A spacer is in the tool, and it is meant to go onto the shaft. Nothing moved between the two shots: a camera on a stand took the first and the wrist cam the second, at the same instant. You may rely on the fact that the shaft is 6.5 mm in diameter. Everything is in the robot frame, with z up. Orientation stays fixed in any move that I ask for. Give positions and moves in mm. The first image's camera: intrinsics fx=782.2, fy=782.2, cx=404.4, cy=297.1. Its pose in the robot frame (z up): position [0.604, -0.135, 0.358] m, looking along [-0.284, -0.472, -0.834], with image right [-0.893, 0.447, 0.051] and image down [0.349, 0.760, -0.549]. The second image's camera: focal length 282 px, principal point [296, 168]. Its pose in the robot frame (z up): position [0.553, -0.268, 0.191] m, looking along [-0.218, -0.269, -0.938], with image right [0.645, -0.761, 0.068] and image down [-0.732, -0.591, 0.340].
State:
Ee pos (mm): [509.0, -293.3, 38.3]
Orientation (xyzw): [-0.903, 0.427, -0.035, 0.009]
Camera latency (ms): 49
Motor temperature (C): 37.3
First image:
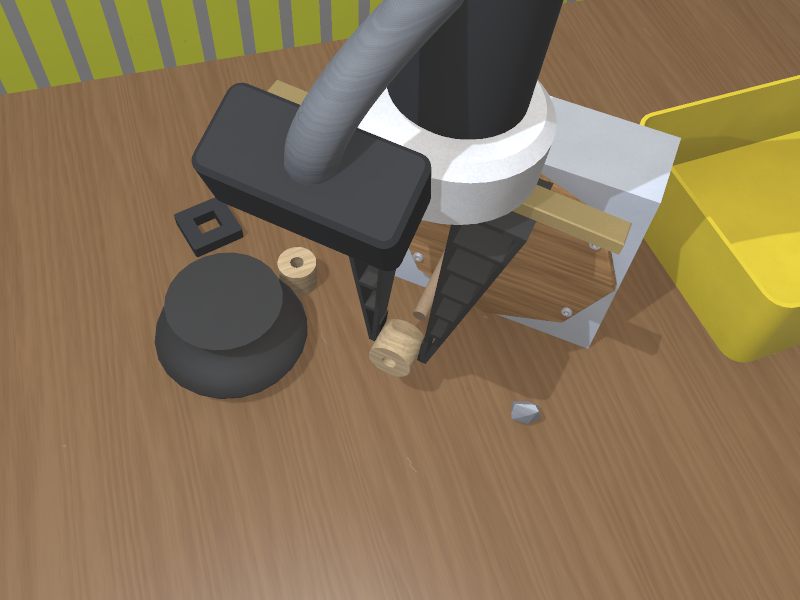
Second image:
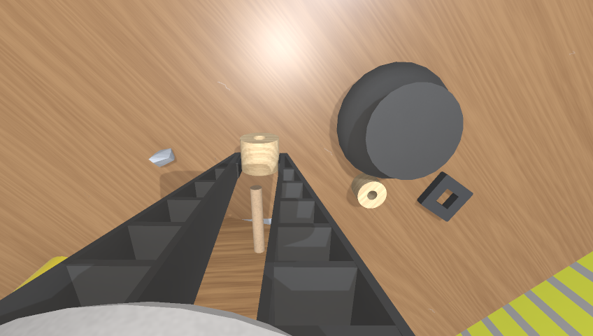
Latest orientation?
[-0.903, 0.427, -0.035, 0.009]
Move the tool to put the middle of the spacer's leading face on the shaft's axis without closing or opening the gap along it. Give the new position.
[507.1, -291.1, 40.5]
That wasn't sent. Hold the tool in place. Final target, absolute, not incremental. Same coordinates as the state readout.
[509.0, -293.3, 38.3]
